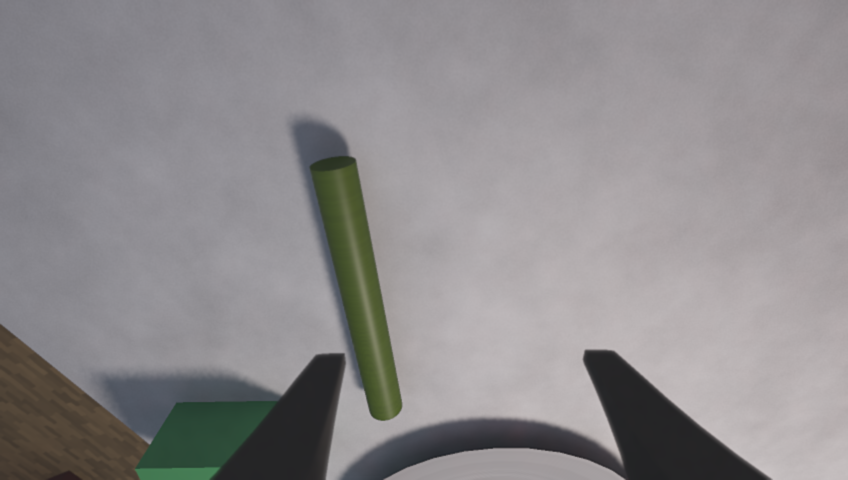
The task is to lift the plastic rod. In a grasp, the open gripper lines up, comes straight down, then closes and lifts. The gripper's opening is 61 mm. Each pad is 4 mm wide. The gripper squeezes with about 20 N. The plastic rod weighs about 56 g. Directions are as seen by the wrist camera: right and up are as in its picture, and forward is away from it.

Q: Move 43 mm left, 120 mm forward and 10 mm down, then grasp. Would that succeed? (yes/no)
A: no
